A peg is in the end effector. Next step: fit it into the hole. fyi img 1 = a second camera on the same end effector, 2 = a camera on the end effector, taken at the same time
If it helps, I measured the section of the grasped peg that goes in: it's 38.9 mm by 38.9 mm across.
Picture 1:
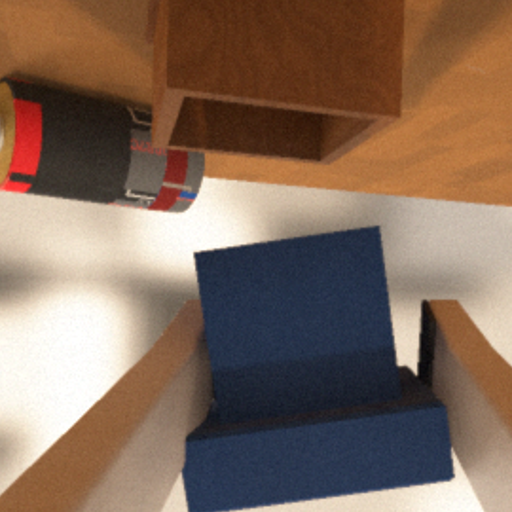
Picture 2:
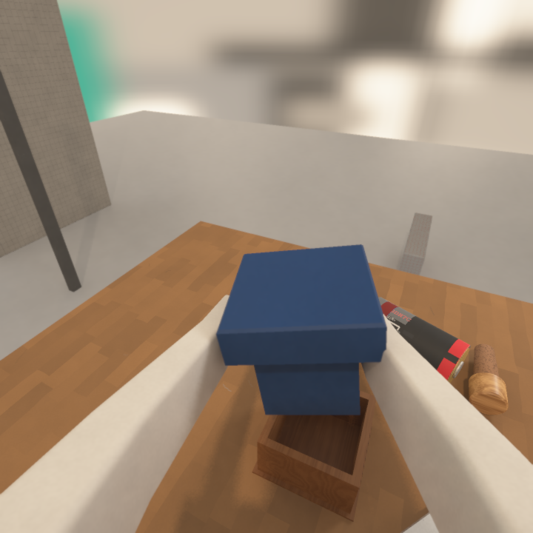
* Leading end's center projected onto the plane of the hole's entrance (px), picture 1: (292, 139)
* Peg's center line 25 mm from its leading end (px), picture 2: (306, 336)
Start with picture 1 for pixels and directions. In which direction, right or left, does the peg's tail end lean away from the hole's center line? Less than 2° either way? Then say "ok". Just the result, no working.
Right
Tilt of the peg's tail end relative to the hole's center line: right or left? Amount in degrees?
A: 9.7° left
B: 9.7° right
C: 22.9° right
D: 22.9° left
B
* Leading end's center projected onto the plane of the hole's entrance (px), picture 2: (307, 408)
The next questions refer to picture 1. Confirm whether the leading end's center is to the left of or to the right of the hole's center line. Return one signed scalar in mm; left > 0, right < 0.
-6.7
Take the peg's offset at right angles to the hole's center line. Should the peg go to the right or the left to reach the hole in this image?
The left
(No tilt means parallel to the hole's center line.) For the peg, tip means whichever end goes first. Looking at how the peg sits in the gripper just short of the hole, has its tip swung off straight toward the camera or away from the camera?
Its tip has swung 2.8° toward the camera.
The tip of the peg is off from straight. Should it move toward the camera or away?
away
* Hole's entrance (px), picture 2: (320, 417)
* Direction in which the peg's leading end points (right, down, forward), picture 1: [-0.14, -0.99, -0.10]
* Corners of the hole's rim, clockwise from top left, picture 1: (184, 96), (378, 120), (320, 161), (167, 145)
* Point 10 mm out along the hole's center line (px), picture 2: (322, 405)
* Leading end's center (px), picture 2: (311, 377)
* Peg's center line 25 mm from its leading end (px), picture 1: (305, 347)
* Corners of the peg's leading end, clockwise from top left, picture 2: (273, 348), (350, 346), (360, 415), (265, 414)
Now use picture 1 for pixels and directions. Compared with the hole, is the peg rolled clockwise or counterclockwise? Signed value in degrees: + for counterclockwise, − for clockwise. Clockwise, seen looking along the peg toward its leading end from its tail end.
17.8
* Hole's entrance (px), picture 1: (263, 134)
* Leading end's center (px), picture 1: (290, 243)
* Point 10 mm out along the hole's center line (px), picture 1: (262, 178)
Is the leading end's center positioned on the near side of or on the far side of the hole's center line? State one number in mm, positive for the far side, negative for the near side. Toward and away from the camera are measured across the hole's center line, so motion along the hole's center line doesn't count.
4.0
